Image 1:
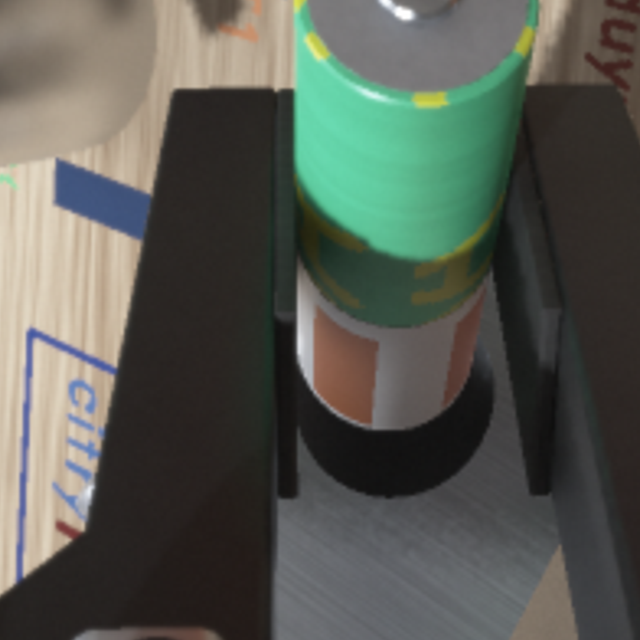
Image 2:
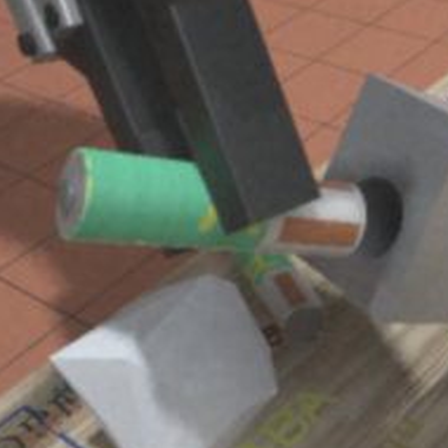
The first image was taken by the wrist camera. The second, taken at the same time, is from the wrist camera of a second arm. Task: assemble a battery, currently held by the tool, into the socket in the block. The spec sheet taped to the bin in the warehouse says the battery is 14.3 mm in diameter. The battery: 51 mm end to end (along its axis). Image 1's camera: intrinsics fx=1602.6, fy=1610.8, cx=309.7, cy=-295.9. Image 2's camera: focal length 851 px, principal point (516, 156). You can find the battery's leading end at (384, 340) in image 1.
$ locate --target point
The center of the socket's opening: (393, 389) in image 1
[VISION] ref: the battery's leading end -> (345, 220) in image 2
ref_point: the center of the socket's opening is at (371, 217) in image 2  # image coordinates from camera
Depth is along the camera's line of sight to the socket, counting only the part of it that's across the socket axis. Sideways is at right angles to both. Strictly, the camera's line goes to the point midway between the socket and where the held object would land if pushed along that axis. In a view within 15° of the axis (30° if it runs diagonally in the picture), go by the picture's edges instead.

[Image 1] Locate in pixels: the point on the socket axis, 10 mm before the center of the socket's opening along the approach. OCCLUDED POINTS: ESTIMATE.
(373, 341)
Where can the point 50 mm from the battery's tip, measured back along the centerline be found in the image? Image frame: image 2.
(70, 193)
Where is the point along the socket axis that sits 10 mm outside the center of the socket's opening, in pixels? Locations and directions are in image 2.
(335, 211)
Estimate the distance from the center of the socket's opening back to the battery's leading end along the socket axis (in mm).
7 mm
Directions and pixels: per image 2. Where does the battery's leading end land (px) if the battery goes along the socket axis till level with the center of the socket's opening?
(370, 224)
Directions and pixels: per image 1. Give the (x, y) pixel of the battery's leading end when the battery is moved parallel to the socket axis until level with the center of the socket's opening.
(397, 373)
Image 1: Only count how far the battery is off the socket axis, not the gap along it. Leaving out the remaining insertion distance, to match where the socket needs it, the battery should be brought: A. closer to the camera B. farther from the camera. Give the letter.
A
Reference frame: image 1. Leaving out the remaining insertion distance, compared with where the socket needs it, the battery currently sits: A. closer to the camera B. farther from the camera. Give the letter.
B
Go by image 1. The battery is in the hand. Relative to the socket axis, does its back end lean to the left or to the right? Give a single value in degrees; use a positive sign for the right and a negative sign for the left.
10
